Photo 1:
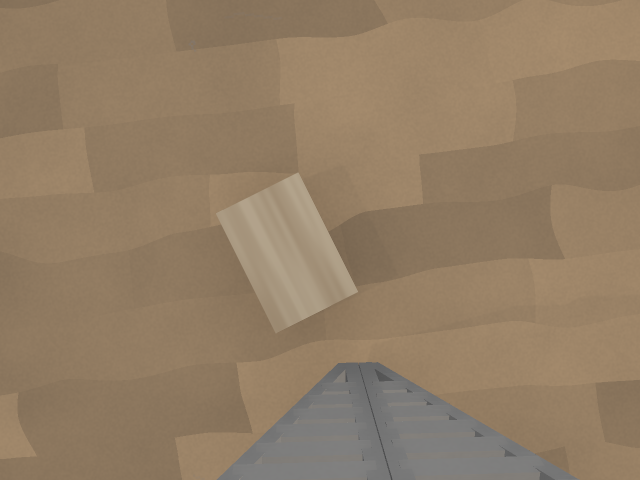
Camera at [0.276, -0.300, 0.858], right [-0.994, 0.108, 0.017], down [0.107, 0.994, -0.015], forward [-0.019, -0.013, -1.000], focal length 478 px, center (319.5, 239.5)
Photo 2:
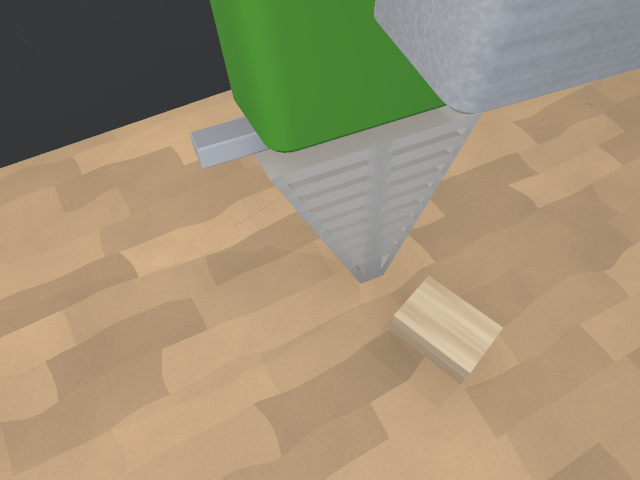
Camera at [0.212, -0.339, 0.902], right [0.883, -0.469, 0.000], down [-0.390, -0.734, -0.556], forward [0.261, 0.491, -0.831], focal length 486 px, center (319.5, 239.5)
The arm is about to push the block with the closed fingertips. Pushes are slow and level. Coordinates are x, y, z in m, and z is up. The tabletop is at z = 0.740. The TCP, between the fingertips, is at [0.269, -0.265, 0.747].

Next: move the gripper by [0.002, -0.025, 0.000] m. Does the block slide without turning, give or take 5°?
No

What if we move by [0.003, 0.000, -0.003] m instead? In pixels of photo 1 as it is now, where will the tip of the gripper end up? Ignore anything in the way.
[346, 388]

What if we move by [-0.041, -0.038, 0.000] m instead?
[514, 208]
